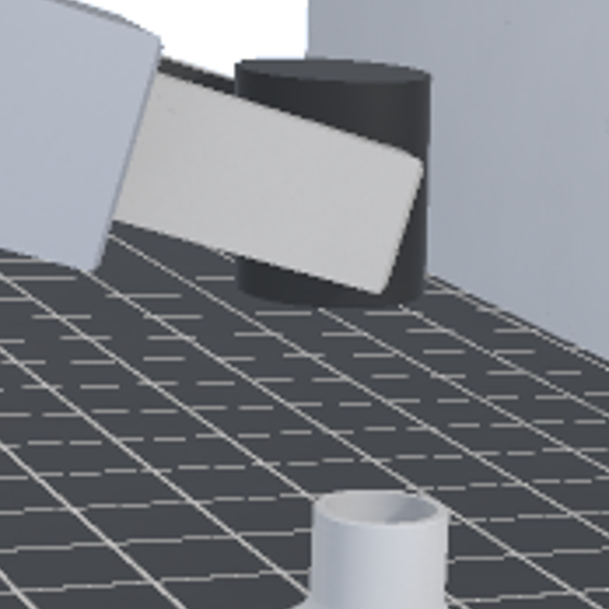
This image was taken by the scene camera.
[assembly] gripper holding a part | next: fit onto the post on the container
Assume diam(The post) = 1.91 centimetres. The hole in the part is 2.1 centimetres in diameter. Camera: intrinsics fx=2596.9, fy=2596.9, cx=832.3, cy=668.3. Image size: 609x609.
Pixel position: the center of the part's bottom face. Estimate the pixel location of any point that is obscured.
(330, 290)
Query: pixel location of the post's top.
(381, 506)
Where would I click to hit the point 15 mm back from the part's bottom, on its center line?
(332, 179)
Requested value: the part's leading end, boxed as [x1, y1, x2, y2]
[234, 272, 425, 309]
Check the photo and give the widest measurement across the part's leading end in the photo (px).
190
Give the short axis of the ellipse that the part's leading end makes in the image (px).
36
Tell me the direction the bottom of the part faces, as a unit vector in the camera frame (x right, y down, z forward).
[-0.08, 0.94, 0.32]
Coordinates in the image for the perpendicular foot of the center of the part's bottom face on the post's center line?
(392, 290)
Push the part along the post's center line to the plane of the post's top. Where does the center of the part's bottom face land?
(321, 508)
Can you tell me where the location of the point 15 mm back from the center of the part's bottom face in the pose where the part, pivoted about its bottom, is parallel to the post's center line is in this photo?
(335, 179)
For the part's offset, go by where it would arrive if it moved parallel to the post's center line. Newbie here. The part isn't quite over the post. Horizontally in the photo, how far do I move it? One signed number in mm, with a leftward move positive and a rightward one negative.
-8.3 mm
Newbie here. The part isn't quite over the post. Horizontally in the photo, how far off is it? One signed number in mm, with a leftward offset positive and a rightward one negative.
+8.3 mm
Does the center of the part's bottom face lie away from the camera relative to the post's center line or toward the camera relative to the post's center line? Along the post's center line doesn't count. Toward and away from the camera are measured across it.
Toward
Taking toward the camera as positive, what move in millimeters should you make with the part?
-2.8 mm
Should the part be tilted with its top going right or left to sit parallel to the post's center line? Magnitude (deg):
1° right
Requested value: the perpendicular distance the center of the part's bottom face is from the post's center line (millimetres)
8.8
